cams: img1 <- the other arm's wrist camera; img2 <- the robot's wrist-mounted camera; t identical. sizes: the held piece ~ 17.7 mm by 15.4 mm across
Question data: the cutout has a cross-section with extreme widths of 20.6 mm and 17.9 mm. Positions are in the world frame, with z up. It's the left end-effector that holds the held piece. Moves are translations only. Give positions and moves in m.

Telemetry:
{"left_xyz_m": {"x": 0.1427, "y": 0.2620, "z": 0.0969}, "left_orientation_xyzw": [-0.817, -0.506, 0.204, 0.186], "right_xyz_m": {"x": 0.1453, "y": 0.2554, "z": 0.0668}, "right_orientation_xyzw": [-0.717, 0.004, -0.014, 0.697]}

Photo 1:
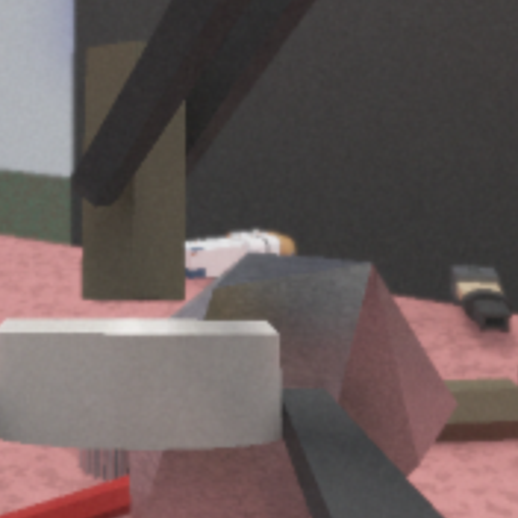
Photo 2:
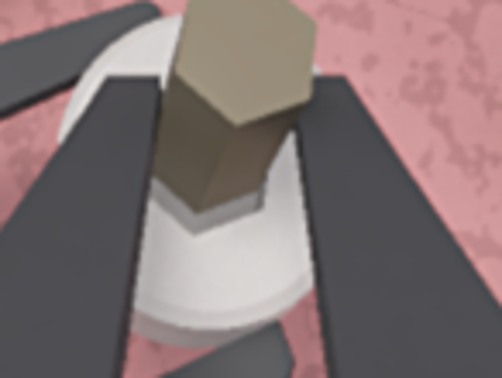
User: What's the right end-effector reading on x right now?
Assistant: 0.1453
